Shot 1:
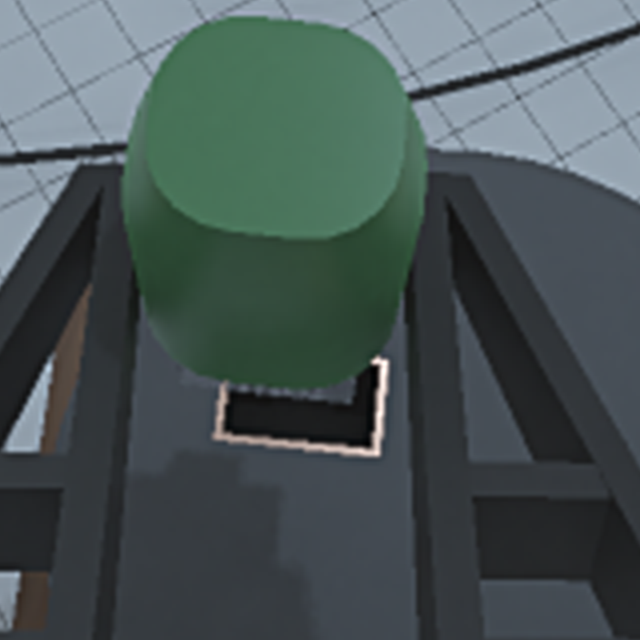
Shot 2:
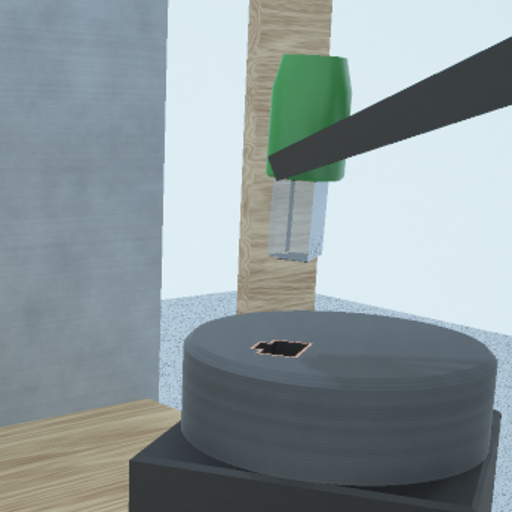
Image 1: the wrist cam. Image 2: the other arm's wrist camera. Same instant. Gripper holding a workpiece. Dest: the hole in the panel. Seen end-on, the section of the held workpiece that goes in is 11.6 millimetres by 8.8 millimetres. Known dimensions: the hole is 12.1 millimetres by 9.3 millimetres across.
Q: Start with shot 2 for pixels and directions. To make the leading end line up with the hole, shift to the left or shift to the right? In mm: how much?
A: 1.6 mm left

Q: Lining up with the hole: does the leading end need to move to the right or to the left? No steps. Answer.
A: left

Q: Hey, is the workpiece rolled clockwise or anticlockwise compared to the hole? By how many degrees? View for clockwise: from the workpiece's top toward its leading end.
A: 0 degrees

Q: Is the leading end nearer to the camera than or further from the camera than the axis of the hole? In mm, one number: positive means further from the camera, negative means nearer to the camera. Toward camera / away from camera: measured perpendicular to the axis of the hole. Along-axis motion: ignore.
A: -2.8

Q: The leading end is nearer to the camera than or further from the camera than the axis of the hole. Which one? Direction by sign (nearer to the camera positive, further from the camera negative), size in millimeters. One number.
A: +2.8

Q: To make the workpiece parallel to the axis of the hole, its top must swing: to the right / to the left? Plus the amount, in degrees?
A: 2 degrees left
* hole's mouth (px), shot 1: (301, 399)
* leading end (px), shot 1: (271, 349)
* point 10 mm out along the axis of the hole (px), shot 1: (305, 360)
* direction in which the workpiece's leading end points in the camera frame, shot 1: [-0.05, 0.26, 0.97]
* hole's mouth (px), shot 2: (284, 348)
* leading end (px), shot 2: (298, 257)
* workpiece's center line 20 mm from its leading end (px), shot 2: (307, 151)
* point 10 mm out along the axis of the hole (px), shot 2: (287, 299)
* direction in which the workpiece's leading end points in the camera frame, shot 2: [-0.06, 0.97, 0.24]
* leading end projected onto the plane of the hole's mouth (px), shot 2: (292, 352)
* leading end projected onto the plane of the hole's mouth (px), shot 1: (270, 423)

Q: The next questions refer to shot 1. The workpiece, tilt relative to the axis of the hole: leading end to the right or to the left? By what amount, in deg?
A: 0 degrees

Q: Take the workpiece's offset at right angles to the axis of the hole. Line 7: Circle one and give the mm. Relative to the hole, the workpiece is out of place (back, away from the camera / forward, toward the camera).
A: Forward, toward the camera, 2.1 mm
